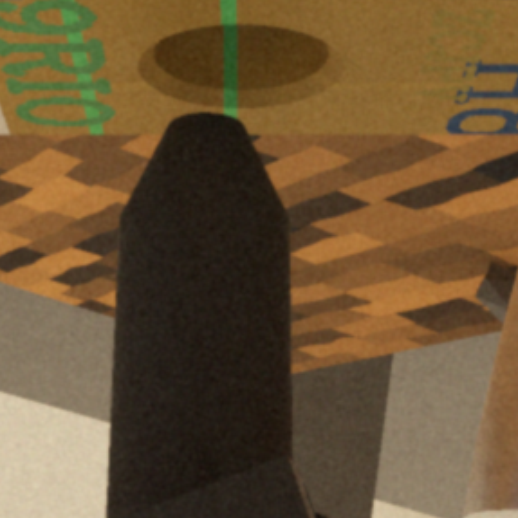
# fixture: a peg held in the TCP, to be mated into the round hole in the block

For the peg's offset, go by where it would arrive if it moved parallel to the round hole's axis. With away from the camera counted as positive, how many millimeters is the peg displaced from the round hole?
1.5 mm
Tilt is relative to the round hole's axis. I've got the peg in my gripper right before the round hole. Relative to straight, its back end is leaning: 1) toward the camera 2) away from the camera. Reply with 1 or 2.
1
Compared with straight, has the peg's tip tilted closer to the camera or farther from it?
Farther from the camera.
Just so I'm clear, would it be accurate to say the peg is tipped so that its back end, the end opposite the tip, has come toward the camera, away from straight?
Yes
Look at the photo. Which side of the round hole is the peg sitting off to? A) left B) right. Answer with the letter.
A
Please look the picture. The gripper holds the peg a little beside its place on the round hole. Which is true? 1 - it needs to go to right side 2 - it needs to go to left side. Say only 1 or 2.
1
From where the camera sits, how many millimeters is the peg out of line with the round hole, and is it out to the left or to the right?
2.7 mm, to the left
